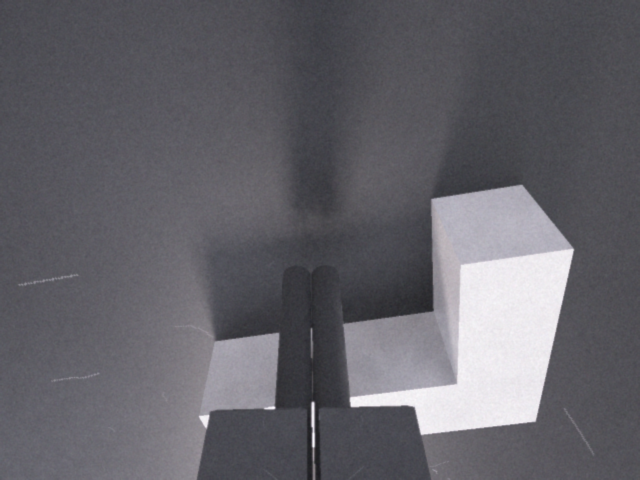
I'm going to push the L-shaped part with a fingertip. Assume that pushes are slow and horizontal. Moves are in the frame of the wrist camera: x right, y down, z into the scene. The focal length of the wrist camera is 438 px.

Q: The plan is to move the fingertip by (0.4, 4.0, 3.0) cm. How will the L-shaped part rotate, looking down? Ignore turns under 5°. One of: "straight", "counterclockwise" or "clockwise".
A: counterclockwise
